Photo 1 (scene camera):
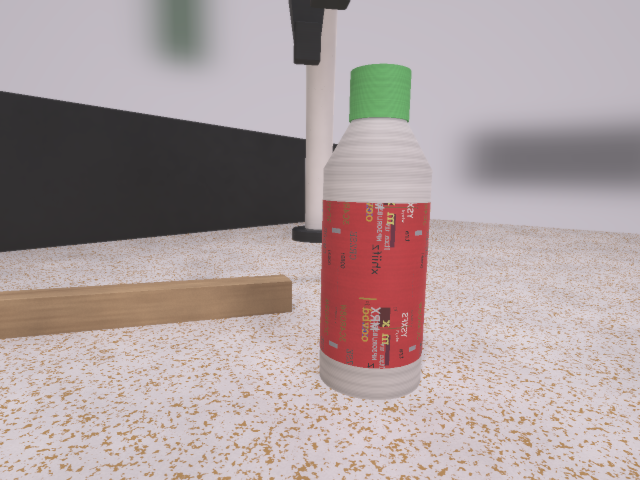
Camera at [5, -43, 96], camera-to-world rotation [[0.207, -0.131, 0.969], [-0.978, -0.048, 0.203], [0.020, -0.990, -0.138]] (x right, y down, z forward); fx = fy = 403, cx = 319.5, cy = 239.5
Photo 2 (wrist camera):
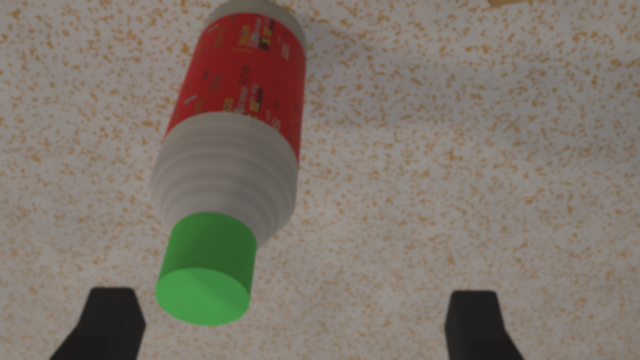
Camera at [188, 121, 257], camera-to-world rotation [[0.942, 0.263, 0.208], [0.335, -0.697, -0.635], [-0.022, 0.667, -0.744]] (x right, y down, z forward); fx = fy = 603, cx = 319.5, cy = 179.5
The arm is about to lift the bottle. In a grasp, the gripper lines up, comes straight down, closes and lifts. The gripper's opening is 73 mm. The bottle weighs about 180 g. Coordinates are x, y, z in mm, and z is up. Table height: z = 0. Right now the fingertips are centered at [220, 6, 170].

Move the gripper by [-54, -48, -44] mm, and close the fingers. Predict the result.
A finger hits the bottle on the way in.

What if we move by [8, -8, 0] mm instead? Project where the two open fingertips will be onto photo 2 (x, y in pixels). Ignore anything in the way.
[167, 331] and [459, 335]

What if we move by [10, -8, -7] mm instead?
[182, 311] and [464, 313]

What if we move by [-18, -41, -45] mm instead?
[103, 252] and [322, 253]

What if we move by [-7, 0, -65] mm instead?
[170, 133] and [400, 134]

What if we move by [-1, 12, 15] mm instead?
[125, 333] and [478, 337]

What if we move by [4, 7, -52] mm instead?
[200, 153] and [447, 153]
